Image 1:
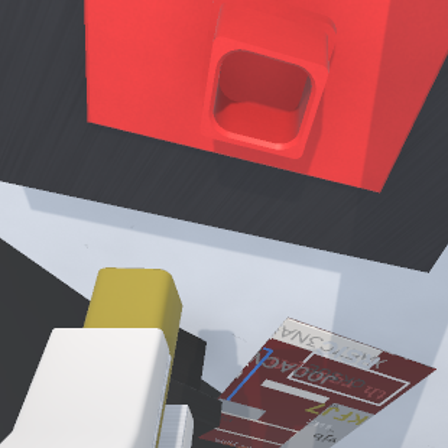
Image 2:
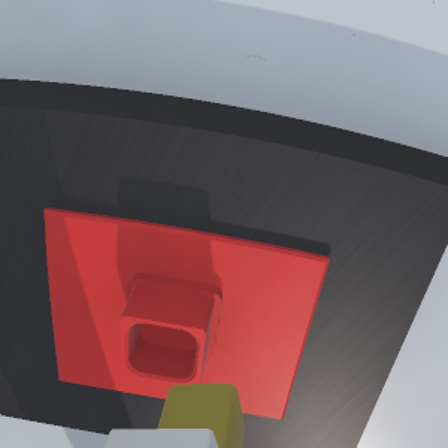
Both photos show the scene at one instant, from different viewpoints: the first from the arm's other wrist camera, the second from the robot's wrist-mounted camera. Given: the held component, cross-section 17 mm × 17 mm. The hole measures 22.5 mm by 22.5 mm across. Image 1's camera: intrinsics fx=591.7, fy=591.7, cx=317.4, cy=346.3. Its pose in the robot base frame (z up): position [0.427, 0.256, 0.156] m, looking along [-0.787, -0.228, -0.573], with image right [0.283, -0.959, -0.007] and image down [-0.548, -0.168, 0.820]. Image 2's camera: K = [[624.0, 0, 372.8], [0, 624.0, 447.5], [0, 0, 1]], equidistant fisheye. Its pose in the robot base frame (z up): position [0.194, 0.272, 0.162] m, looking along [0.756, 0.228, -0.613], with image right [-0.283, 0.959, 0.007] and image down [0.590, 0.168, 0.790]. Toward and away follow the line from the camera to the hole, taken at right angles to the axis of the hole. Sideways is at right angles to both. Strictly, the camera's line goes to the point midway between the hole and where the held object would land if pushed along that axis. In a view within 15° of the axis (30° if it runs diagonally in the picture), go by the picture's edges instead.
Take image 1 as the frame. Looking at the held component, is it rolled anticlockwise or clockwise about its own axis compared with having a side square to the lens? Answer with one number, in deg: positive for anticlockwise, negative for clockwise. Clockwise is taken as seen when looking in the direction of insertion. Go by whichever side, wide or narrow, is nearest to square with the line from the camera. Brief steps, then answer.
Across its leading end, its midline runs from (109, 287) to (175, 289)
Square to the camera, that would run from (107, 280) to (175, 296)
So it's rolled about 21° anticlockwise
=> 21
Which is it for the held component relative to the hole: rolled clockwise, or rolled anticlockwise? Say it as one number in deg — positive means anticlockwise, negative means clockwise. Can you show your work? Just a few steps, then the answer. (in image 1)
Across its leading end, its midline runs from (109, 287) to (175, 289)
Matched to the hole, that would run from (107, 282) to (176, 294)
So it's rolled about 16° anticlockwise
=> 16
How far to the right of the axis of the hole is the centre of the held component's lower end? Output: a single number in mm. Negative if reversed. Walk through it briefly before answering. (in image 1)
Leading end at (142, 288), hole at (261, 103)
Gap along the axis ≈ 42.6 mm
Pushed straight in, it lands at (169, 172)
Its miss has a component of 78.7 px to the left
Scale that way ≈ 3.89 px/mm
Offset = 78.7 / 3.89 = 20.2 mm
=> -20.2
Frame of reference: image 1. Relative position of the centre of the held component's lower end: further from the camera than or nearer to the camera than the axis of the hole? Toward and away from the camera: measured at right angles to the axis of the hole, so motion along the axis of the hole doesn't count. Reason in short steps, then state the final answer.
Image 1: leading end at (142, 288), hole at (261, 103)
Image 2: leading end at (207, 408), hole at (160, 354)
Let g be the gap along the axis, d the offset away from image 1's camera, and s the offset to the right in image 1
s ≈ -20.2 mm
In image 1 it looks 44.8 mm out along the axis: 0.55 g + 0.83 d + 0.1 s = 44.8
In image 2 it looks 9.2 mm out along the axis: 0.72 g - 0.68 d + 0.12 s = 9.2
Solving: g = 42.7 mm, d = 28.1 mm
=> further
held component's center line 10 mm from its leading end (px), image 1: (134, 324)
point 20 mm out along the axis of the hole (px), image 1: (256, 153)
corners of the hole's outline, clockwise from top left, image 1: (223, 48), (317, 74), (293, 150), (210, 129)
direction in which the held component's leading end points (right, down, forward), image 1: [0.03, -0.87, 0.49]
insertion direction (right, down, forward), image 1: [0.01, -0.82, 0.57]
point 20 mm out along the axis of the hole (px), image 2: (146, 400)
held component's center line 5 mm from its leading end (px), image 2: (204, 423)
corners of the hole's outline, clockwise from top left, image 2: (127, 322), (197, 334), (192, 383), (127, 372)
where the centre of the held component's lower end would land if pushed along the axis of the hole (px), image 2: (233, 298)
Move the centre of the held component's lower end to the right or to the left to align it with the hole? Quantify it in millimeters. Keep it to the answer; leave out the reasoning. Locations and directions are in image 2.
left, 16.5 mm
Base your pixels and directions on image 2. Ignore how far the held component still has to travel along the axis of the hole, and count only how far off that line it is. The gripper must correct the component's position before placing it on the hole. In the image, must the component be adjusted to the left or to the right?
To the left
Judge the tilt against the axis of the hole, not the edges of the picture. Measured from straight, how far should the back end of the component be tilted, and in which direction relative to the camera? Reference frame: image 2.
5°, away from the camera
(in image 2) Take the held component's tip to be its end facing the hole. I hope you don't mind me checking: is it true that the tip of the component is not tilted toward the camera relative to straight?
Yes
